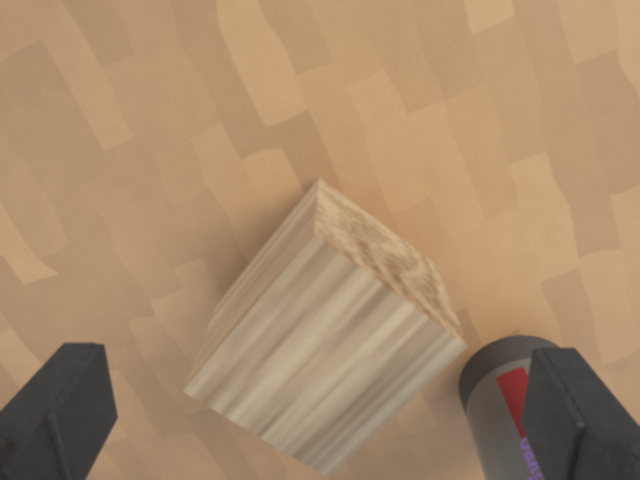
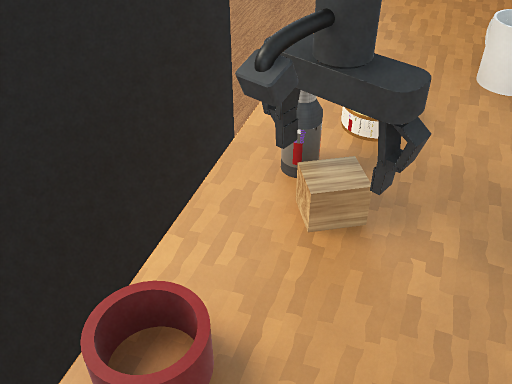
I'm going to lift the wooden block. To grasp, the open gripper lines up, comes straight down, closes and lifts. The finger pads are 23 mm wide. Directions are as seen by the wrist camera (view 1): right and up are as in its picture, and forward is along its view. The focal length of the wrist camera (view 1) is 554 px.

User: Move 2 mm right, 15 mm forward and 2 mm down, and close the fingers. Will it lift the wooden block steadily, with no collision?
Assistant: No.

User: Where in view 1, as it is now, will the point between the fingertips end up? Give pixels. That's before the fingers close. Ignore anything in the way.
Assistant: (323, 375)

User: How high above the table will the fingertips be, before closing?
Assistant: 56 mm

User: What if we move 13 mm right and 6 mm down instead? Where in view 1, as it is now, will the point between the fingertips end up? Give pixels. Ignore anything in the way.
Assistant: (367, 409)

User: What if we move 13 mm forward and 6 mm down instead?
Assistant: (317, 393)
